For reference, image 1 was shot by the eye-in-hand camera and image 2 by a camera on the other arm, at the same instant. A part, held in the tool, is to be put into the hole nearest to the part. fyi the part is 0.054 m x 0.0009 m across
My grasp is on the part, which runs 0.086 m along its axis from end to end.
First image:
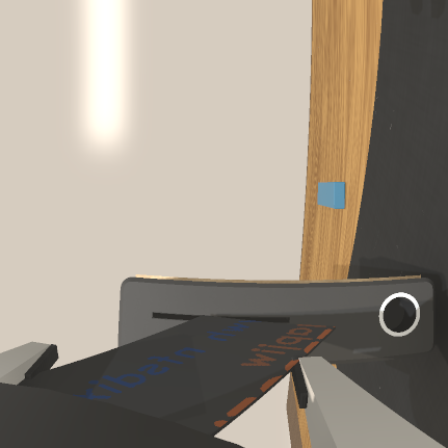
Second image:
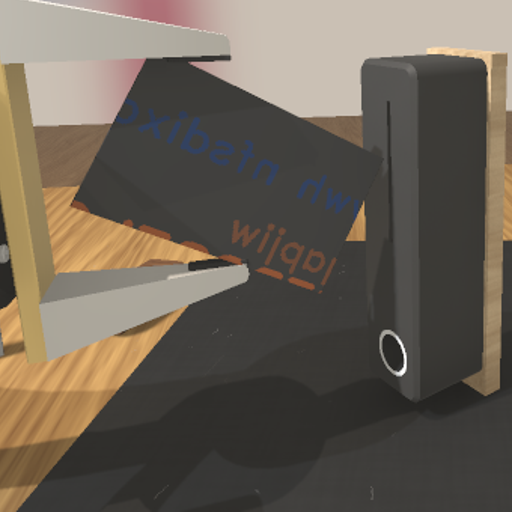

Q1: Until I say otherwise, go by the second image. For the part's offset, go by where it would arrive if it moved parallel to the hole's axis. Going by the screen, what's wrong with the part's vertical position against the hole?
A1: It's low
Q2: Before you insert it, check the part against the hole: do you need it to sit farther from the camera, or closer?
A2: Closer
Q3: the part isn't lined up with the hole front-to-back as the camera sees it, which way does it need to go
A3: forward, toward the camera
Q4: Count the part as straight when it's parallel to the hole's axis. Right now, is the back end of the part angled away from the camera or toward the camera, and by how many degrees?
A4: Away from the camera, 2 degrees
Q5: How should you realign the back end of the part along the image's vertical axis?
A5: Tilt it down
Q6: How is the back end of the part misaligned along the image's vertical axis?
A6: Tilted up
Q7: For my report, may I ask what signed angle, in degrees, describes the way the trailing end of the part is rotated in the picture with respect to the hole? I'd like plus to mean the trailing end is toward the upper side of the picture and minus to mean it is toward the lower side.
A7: +33°
